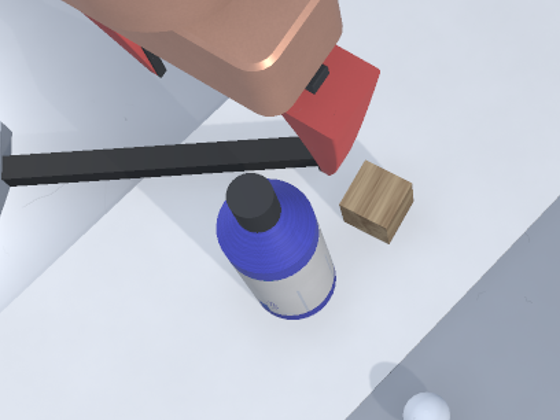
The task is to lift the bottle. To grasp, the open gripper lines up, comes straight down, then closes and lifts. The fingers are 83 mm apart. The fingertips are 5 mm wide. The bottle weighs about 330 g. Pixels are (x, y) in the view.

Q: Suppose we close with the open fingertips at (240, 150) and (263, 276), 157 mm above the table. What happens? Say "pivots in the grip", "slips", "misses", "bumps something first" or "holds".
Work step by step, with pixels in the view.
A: Way in: clear.
The fingers overlap it by 28 mm from their tips.
Width at the pads: 27 mm
Once gripped, the pads press on it about 10° from head-on.
Weight: about 330 g
Center of mass: (278, 250), 4 mm horizontally from the middle of where it's gripped
The pads can hold that.
Answer: holds
